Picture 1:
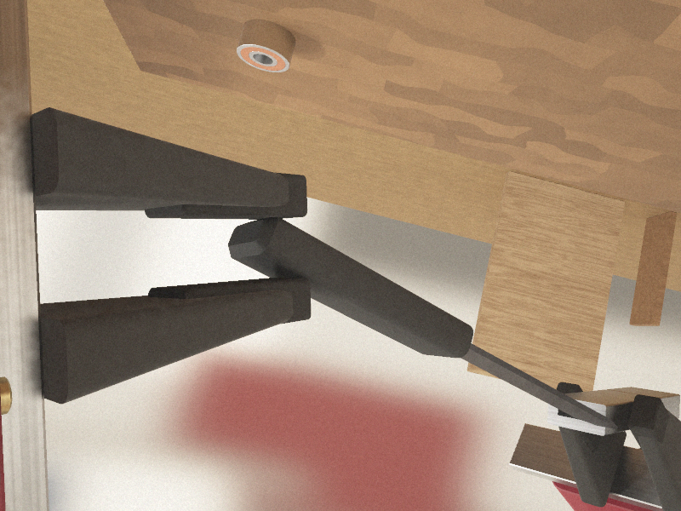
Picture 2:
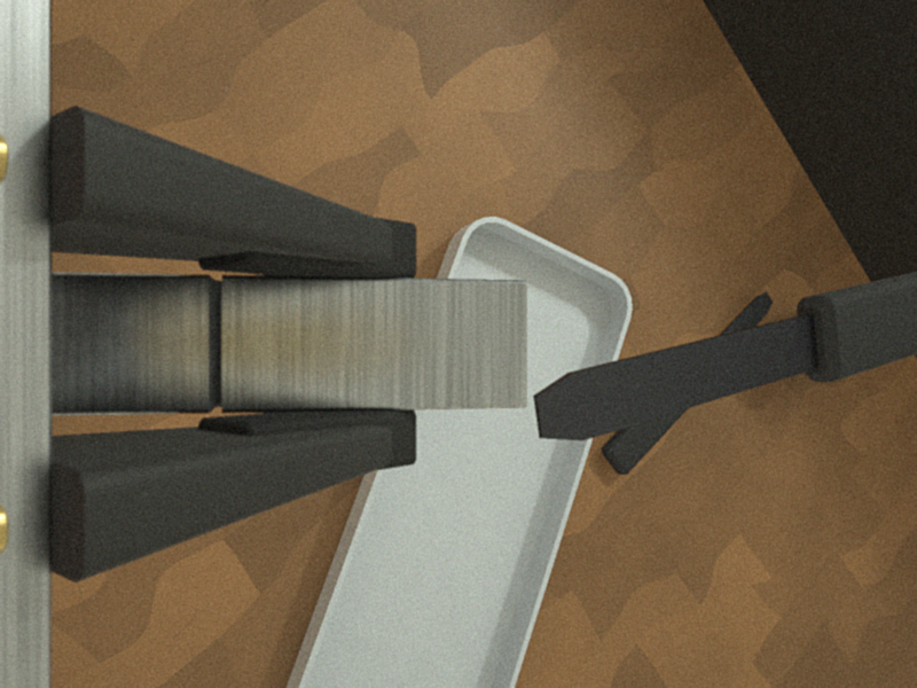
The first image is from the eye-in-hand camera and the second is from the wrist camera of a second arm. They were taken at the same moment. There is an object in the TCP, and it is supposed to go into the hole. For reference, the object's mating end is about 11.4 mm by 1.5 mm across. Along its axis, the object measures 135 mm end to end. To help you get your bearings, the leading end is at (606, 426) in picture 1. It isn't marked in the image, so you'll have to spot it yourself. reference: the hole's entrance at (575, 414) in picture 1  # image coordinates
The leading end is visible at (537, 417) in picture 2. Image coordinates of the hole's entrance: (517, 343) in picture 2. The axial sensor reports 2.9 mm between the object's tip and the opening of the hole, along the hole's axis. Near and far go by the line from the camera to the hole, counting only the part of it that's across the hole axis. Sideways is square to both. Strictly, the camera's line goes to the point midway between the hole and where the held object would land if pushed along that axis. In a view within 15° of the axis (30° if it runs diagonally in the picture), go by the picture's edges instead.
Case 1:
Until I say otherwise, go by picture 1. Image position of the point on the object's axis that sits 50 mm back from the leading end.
(506, 372)

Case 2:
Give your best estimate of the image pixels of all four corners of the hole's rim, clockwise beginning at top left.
(558, 407), (594, 414), (594, 422), (557, 415)

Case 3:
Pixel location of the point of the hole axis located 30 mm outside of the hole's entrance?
(529, 422)

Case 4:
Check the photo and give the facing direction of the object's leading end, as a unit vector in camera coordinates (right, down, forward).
[0.76, 0.43, 0.48]

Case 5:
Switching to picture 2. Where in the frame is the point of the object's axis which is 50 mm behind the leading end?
(741, 360)

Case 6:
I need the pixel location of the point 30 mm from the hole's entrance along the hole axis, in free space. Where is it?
(689, 343)

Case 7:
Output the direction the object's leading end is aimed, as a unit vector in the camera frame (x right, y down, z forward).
[-0.83, 0.17, -0.53]

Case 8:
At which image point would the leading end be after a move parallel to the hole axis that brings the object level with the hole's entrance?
(519, 417)

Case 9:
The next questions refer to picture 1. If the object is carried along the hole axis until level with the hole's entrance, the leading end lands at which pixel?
(610, 425)

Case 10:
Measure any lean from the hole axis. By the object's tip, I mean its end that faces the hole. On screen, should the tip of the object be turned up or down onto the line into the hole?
up

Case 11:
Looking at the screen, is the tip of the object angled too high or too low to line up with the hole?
Too low

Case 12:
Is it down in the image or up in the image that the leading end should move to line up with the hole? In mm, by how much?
up, 5.1 mm

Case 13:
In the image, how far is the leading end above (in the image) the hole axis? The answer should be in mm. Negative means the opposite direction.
-5.1

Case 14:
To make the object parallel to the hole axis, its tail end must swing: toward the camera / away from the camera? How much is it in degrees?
toward, 2°

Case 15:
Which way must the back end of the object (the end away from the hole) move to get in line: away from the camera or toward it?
Toward it

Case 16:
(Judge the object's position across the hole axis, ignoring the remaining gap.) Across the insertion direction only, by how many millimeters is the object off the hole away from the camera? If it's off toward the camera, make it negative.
-10.4 mm

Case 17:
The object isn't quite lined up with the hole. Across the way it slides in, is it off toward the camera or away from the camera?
toward

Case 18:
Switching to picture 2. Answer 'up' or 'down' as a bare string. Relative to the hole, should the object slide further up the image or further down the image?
up

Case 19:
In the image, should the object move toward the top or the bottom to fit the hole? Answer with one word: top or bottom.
top
